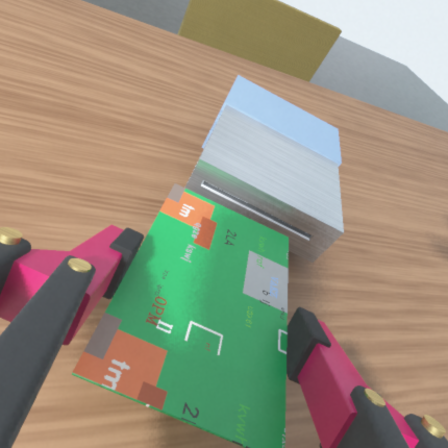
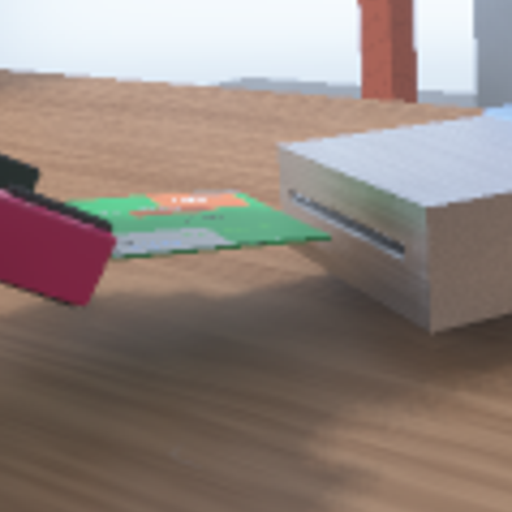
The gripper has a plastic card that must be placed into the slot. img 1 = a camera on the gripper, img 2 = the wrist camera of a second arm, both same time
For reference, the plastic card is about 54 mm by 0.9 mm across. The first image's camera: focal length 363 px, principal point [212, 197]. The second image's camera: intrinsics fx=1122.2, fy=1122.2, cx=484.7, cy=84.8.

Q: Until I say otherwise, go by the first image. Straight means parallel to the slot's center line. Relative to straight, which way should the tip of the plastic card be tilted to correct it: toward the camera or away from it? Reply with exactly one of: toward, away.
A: toward
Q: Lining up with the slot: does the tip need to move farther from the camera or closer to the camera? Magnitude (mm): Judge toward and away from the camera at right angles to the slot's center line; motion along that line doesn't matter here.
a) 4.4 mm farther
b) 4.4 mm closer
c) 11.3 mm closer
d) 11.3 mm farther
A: a
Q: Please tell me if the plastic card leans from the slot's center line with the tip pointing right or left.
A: Left
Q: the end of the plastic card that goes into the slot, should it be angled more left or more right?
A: right
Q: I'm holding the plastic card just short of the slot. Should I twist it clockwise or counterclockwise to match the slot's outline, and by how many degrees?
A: Clockwise, 2 degrees.
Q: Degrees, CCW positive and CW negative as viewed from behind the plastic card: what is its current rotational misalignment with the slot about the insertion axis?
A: 2°
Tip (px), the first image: [232, 211]
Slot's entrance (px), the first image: [257, 211]
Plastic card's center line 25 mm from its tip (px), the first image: [222, 248]
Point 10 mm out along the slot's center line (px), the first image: [254, 225]
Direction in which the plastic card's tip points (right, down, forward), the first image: [0.18, -0.53, 0.83]
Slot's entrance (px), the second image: [341, 221]
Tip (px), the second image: [278, 212]
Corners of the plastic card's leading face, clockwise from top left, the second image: [236, 190], [328, 233], [328, 238], [236, 194]
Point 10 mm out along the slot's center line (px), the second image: [297, 229]
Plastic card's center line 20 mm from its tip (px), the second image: [187, 219]
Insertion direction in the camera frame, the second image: [0.84, -0.11, 0.53]
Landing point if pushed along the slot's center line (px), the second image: [318, 205]
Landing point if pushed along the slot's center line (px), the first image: [235, 198]
